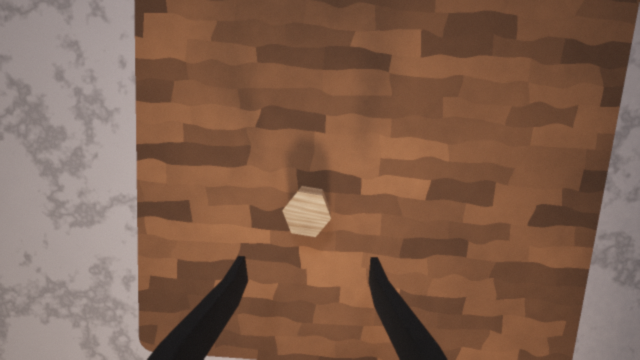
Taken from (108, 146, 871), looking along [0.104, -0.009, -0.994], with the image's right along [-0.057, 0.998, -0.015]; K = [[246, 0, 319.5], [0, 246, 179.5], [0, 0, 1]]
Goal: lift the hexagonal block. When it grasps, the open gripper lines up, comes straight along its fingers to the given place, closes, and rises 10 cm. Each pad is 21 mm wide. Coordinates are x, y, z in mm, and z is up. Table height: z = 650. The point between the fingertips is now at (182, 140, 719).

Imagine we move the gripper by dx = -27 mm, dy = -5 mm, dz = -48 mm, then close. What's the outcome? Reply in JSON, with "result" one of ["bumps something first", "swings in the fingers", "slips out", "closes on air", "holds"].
{"result": "holds"}

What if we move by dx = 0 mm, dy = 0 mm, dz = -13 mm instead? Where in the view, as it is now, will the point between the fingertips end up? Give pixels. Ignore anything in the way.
(309, 260)

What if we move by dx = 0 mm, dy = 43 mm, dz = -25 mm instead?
(367, 257)

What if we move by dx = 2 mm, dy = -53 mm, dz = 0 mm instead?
(225, 267)

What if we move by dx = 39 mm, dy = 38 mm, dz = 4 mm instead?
(363, 333)
